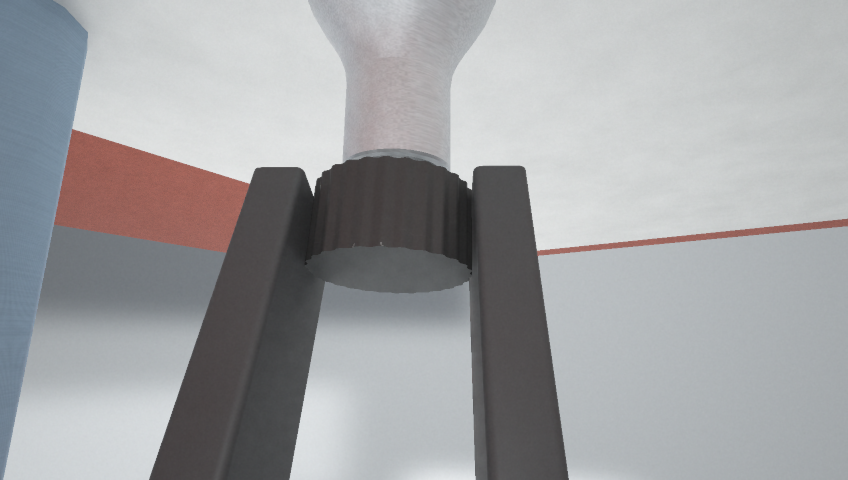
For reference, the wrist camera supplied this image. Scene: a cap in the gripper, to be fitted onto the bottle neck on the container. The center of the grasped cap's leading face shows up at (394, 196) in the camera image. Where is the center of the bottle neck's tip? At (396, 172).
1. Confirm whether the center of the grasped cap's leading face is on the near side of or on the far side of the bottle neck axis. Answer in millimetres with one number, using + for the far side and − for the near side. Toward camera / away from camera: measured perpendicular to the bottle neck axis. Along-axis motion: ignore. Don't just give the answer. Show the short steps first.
Leading end at (394, 196), bottle neck at (396, 172)
Gap along the axis ≈ 5.9 mm
Pushed straight on, it lands at (395, 165)
Its miss has a component of 6.5 px to the near side
Scale that way ≈ 1.93 px/mm
Offset = 6.5 / 1.93 = 3.4 mm
Answer: -3.4
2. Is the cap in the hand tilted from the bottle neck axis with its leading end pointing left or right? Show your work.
Leading end at (394, 196)
10 mm back along its center line: (391, 248)
If it were straight, that would be at (392, 251)
The difference has a component of 1.9 px left
At about 5.74 px/mm, that's 1.9 / 5.74 = 0.3 mm
Its rear end leans asin(0.3 / 10) = 2° that way, so its leading end points right
Answer: Right
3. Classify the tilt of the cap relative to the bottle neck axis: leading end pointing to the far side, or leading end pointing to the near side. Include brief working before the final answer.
If it were straight, the cap would be seen about 73° from end-on
It's seen about 64° from end-on
Its rear end leans 73 - 64 = 9° to the near side, so its leading end points to the far side
Answer: Far side
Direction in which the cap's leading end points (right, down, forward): [0.03, -0.94, 0.35]
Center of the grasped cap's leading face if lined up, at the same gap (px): (395, 202)
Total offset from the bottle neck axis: 3.4 mm
